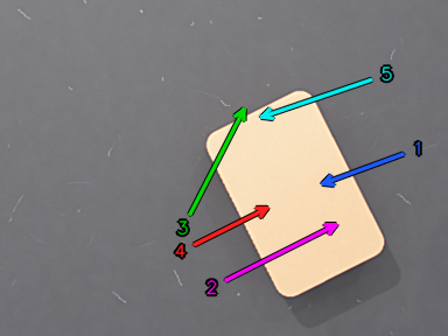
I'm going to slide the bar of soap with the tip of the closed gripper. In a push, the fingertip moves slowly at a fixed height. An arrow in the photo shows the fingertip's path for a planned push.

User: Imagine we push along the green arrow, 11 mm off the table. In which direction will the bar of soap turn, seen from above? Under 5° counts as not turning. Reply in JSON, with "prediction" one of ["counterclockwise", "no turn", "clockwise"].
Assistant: {"prediction": "clockwise"}
